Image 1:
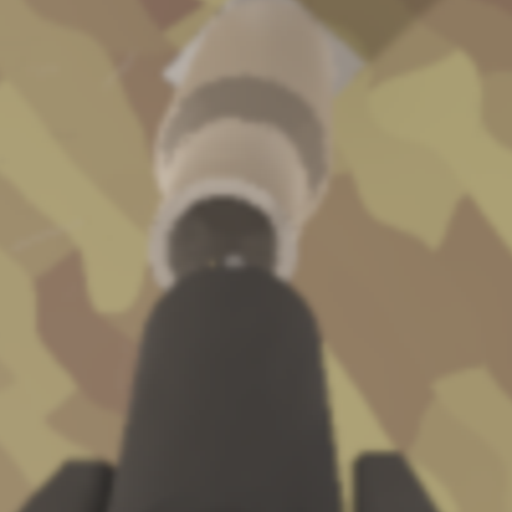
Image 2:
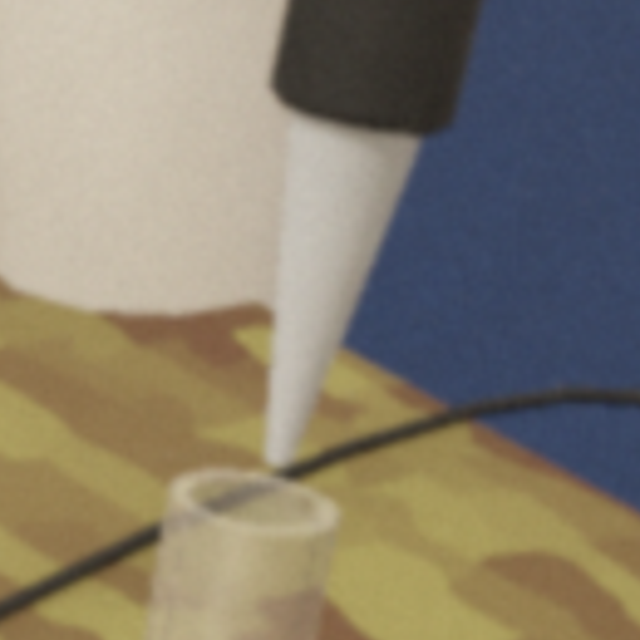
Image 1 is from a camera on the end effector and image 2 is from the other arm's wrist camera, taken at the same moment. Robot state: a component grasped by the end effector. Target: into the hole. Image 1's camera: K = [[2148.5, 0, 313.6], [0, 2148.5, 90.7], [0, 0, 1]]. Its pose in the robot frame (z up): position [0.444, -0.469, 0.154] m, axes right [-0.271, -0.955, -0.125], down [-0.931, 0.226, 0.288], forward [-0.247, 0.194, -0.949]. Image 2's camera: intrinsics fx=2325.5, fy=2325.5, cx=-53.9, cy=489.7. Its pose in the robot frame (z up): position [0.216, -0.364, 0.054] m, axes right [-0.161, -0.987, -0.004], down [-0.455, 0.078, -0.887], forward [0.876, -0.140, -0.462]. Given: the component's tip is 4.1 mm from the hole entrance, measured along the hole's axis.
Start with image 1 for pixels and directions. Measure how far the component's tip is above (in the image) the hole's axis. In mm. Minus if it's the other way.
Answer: -1
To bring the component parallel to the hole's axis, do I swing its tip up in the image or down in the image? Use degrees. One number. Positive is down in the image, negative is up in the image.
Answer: -1
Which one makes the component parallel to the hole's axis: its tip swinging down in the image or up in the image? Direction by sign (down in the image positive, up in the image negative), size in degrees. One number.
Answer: -1
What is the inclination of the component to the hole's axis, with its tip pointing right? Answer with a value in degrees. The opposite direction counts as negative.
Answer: -3
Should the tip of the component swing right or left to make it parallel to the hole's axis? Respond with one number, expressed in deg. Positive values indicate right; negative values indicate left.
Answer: 3
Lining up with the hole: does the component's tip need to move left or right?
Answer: left
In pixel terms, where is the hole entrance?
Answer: (222, 250)
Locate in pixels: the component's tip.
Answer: (233, 268)
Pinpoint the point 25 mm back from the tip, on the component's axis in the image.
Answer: (231, 336)
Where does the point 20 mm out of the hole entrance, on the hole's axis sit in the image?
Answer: (210, 305)
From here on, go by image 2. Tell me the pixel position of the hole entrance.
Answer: (254, 501)
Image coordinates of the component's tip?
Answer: (278, 461)
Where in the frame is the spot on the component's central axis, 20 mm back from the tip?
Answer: (332, 227)
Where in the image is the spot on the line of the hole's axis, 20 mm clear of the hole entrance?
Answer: (296, 271)
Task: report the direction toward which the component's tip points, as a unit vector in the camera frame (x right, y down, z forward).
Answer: [-0.17, 0.93, 0.34]
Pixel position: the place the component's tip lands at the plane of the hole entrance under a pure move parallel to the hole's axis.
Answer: (269, 507)
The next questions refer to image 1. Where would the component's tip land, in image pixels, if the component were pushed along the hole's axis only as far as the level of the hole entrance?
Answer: (235, 257)
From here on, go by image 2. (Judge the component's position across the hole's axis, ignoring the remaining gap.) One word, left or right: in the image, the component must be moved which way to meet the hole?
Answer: left
